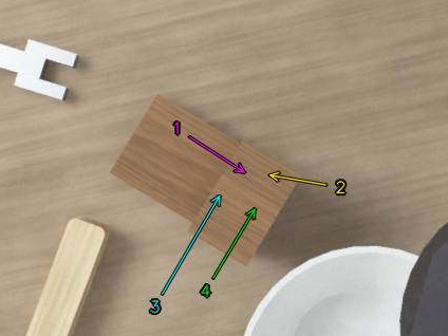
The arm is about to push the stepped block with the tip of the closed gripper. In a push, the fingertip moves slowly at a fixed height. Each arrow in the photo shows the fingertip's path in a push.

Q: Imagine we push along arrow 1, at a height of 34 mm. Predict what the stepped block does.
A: It slides, and turns clockwise by about 10° (seen from above).
